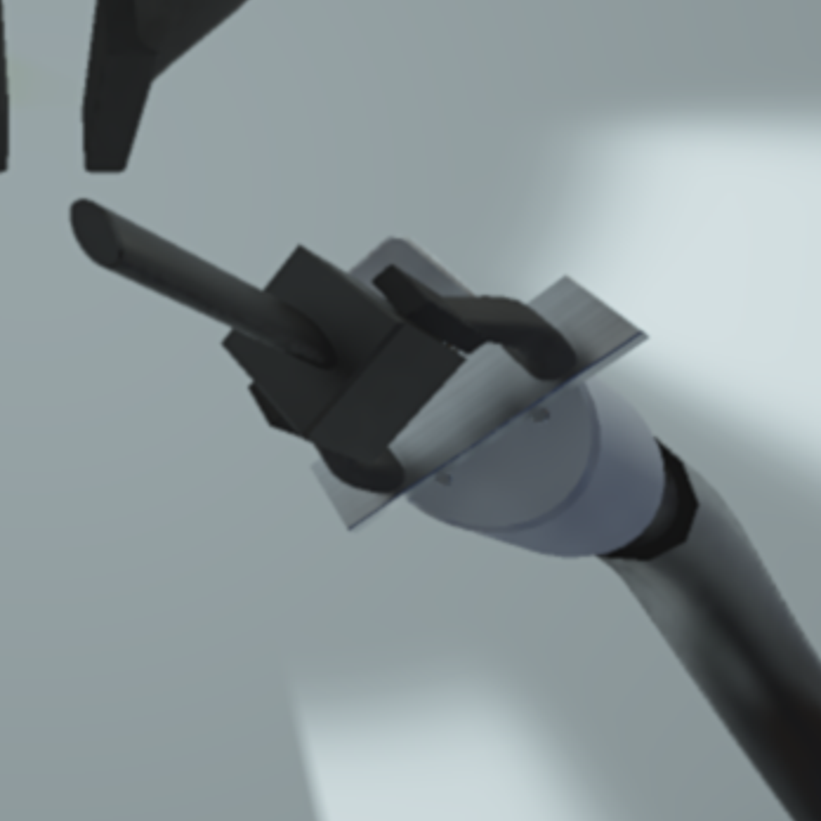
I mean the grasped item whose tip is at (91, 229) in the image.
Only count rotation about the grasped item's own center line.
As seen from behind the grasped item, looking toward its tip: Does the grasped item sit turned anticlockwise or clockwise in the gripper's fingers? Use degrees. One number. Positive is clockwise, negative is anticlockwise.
11
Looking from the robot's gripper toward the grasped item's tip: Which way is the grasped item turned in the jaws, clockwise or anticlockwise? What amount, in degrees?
clockwise, 11°
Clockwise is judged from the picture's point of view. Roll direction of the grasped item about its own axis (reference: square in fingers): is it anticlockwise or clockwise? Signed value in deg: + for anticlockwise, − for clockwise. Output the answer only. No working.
11
